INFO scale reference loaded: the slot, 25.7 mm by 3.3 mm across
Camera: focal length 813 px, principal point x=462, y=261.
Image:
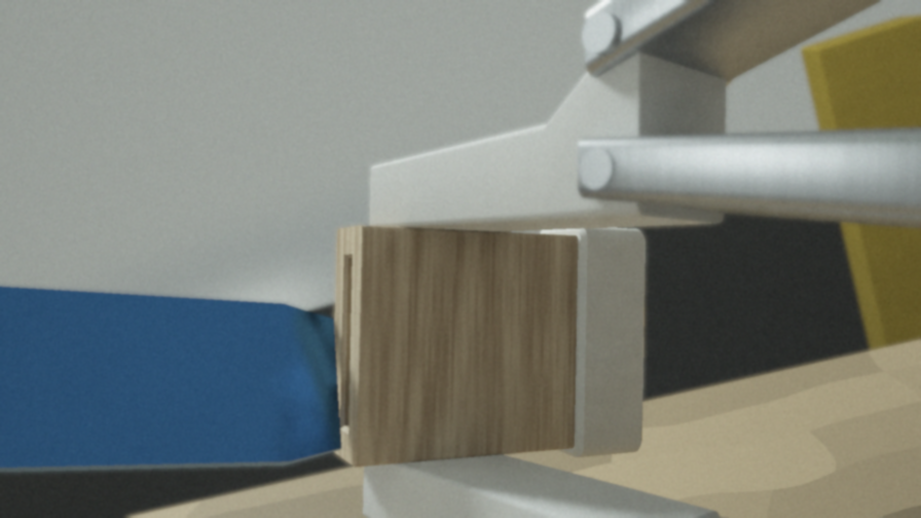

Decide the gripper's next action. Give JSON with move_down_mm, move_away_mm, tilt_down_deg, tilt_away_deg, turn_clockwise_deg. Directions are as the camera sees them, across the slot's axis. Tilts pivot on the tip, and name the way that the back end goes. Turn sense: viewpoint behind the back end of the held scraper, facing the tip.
{"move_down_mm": -5.9, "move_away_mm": -2.8, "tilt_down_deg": 3, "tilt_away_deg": 0, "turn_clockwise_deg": 27}
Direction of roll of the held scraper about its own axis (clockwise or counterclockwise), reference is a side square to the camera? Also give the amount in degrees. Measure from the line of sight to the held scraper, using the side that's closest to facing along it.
20 deg counterclockwise
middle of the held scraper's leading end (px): x=336, y=382
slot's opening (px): x=346, y=342
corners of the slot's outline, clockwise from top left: x=344, y=257, x=351, y=257, x=347, y=429, x=341, y=425
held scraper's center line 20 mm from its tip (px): x=200, y=379
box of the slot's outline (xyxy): [341, 257, 351, 429]
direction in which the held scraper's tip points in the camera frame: [0.90, 0.08, 0.42]
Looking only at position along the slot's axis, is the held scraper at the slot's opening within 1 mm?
yes
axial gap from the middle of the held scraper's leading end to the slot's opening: 0.7 mm
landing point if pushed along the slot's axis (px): x=341, y=382
